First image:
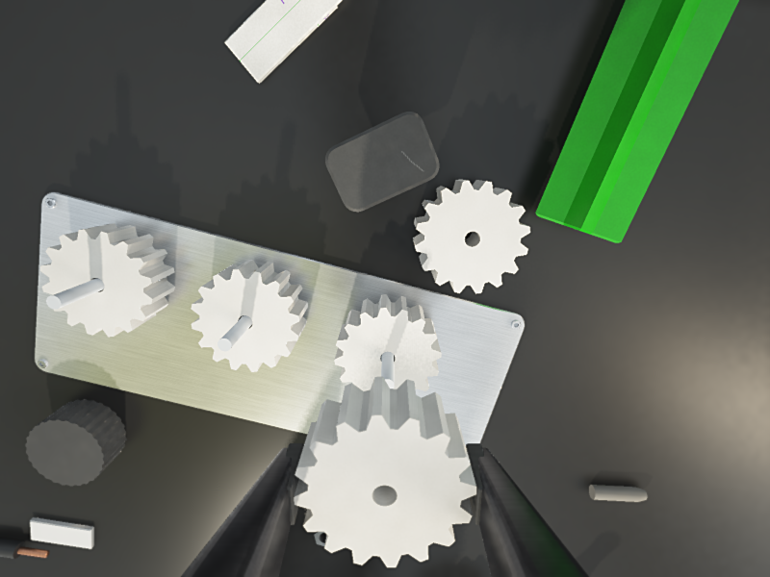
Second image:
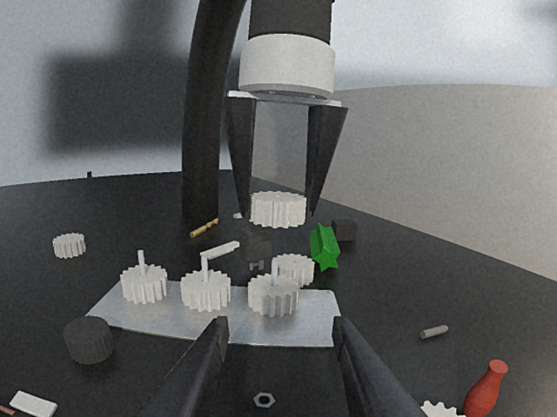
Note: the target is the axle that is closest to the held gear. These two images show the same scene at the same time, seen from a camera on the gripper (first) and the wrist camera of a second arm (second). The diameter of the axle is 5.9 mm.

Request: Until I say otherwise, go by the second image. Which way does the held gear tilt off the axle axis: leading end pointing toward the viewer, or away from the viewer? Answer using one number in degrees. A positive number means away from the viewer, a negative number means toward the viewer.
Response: 0
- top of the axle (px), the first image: [387, 385]
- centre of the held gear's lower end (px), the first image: [385, 446]
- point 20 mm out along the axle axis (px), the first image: [387, 410]
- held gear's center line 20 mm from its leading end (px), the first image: [384, 490]
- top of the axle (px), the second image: [275, 260]
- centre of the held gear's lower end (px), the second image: [276, 219]
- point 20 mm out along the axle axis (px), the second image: [275, 241]
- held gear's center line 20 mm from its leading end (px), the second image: [277, 198]
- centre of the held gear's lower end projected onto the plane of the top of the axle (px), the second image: [274, 260]
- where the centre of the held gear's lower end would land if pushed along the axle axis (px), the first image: [386, 385]
